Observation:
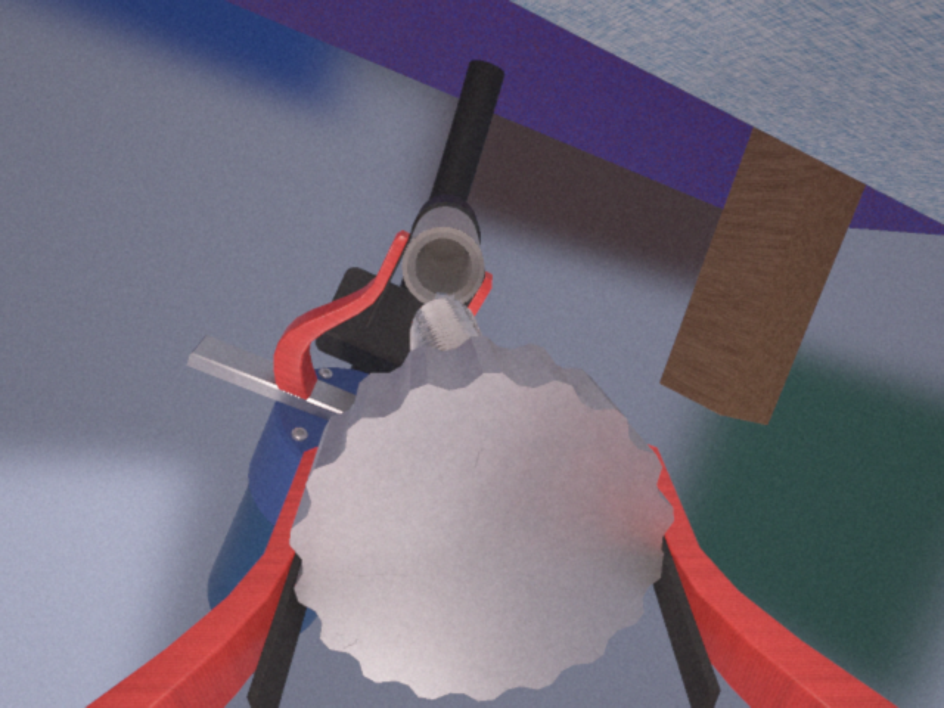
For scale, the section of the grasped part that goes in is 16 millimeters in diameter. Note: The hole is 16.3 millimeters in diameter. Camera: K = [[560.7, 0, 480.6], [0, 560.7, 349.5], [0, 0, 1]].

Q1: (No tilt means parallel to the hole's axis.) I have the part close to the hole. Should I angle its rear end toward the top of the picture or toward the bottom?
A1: Bottom
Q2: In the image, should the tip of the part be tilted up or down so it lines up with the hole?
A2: up
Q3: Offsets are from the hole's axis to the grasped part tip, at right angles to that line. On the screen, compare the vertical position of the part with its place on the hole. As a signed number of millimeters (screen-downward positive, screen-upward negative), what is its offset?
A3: +9 mm
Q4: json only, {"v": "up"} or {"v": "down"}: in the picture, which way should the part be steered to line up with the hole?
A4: {"v": "up"}
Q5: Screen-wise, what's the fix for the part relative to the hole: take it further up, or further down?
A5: Take it further up on the screen.
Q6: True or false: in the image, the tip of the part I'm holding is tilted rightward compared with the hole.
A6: False
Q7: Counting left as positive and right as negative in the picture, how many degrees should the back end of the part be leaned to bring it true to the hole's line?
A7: 4°
